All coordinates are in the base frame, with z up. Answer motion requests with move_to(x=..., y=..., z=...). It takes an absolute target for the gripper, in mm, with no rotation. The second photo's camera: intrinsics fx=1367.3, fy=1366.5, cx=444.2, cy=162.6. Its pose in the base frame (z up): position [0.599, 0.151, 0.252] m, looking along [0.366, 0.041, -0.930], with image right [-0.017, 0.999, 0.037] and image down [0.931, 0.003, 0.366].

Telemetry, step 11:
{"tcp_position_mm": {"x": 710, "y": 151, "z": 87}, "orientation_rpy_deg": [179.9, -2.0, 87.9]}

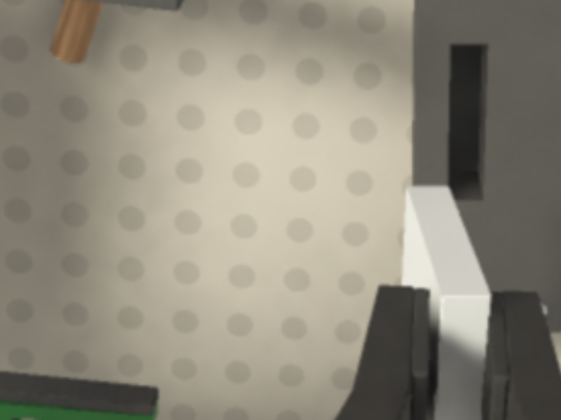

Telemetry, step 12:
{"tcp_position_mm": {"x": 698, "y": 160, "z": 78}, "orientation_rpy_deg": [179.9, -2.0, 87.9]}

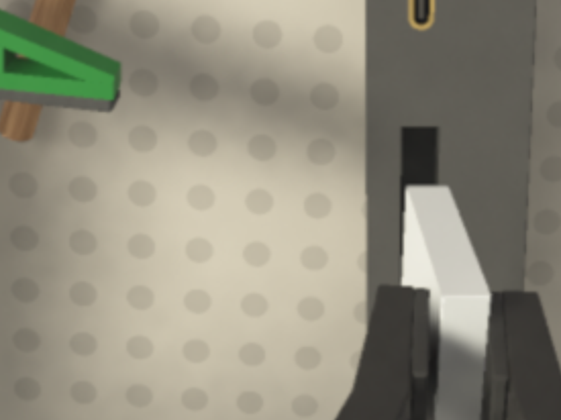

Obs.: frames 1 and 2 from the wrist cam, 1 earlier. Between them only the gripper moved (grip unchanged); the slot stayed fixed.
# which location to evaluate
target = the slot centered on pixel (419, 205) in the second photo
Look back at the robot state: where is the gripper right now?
{"x": 698, "y": 160, "z": 78}
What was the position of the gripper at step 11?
{"x": 710, "y": 151, "z": 87}
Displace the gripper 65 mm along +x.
move_to(x=763, y=160, z=78)
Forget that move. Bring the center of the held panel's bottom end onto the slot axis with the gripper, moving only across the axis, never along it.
move_to(x=698, y=160, z=78)
